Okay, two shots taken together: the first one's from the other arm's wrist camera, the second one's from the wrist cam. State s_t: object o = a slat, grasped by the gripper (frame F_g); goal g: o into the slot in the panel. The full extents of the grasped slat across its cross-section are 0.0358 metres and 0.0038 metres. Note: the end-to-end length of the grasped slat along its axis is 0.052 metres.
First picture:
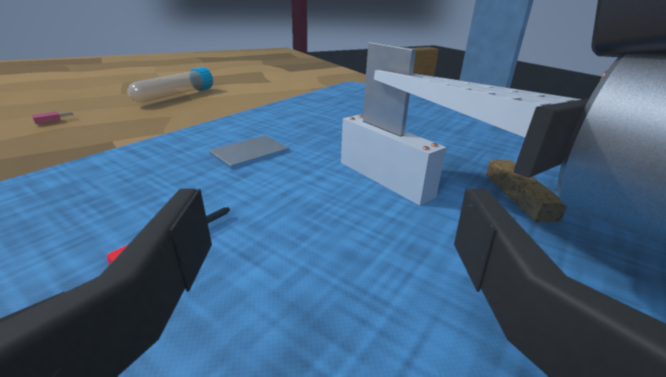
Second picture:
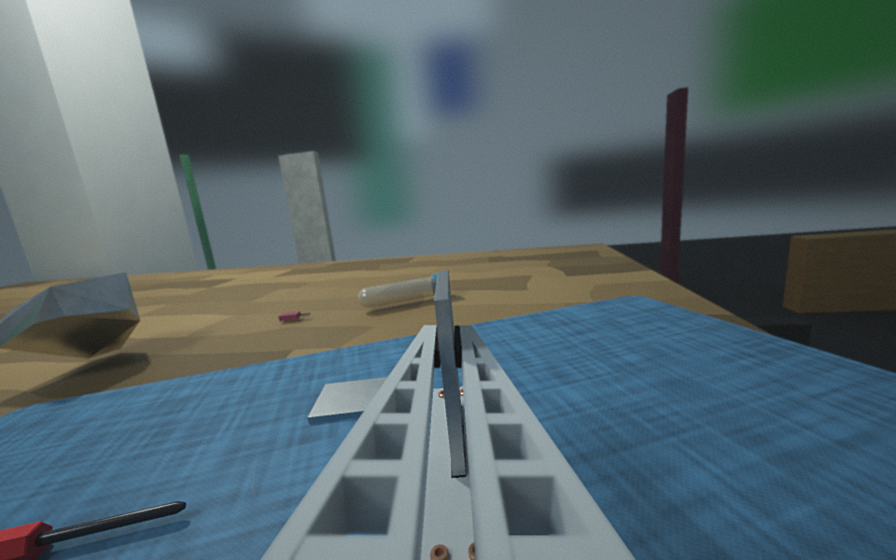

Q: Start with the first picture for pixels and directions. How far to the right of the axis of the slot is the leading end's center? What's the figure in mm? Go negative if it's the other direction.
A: 0.0

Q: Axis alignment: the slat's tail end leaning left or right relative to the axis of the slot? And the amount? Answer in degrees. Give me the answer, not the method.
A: 0°

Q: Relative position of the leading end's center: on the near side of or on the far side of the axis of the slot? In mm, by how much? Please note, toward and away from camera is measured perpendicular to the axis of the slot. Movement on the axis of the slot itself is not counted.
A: far side, 0.1 mm

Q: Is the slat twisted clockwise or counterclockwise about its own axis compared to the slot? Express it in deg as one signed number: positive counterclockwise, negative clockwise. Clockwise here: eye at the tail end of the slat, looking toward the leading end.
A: 0
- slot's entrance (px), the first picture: (382, 128)
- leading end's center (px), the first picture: (382, 127)
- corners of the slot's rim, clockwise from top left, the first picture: (362, 121), (366, 120), (404, 135), (400, 136)
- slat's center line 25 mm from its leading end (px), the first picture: (386, 90)
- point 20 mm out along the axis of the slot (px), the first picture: (385, 98)
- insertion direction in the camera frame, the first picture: [-0.03, 0.87, 0.49]
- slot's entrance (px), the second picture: (457, 435)
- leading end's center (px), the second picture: (457, 434)
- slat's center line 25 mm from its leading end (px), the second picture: (450, 365)
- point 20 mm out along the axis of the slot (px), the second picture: (451, 380)
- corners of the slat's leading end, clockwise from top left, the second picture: (451, 404), (461, 404), (465, 475), (452, 476)
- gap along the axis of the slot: 0.2 mm
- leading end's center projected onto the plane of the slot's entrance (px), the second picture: (457, 435)
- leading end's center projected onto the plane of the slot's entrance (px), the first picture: (382, 128)
